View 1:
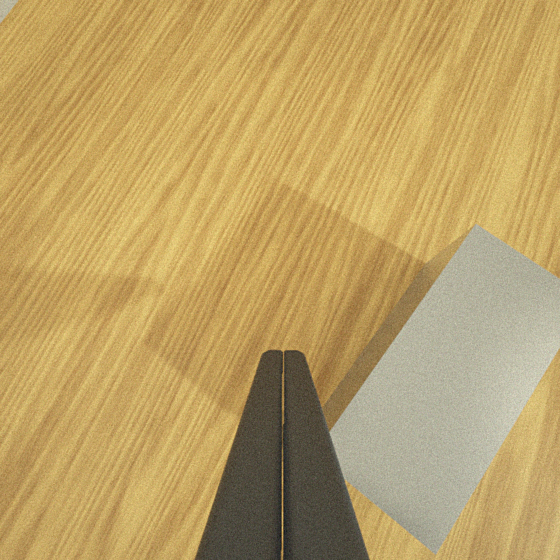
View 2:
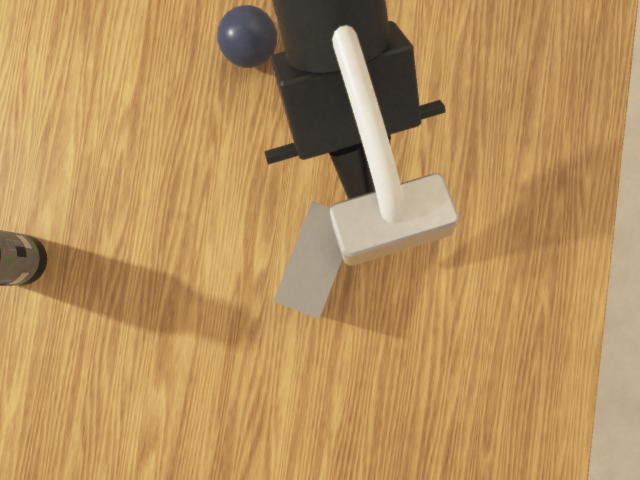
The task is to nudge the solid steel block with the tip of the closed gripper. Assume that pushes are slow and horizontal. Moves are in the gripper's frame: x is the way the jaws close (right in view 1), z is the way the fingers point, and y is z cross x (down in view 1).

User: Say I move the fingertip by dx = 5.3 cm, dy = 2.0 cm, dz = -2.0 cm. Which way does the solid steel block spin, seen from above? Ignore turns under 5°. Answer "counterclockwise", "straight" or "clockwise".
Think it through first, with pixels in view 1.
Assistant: The push goes from (283, 354) to (470, 458).
In view 1, it goes mostly right.
The center of mass is at (429, 372). Projected to the push's height, it's at (448, 372).
The push's line passes below the center of mass.
Pushing right, below the center of mass, turns it counterclockwise.
Answer: counterclockwise

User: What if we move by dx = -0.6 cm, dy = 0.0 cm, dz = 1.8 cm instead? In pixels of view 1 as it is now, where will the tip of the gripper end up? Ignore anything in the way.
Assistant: (267, 318)

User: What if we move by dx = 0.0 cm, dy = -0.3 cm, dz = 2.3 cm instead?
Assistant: (283, 304)
